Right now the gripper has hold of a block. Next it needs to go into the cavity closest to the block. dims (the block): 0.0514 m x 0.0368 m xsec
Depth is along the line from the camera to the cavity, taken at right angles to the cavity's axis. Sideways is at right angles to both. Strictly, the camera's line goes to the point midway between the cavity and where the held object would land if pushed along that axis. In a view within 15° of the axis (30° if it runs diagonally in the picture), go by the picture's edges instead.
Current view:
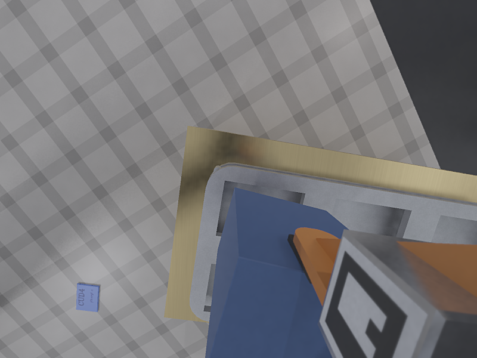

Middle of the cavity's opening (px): [260, 214]
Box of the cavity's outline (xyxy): [215, 180, 305, 246]
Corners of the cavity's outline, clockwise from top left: [224, 180], [305, 193], [292, 246], [215, 235]
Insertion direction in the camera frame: [-0.03, -0.20, 0.98]
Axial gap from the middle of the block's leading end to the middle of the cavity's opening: 23 mm
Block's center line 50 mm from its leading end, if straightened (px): [296, 292]
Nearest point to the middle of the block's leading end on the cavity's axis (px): [265, 229]
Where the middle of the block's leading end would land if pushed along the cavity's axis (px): [265, 215]
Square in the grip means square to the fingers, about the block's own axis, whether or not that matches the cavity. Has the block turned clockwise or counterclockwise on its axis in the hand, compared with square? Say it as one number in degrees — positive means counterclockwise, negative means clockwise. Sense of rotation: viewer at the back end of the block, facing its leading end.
-5.4
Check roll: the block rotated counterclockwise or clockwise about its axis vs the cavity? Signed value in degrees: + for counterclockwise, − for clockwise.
-5.4
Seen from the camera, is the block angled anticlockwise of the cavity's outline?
No
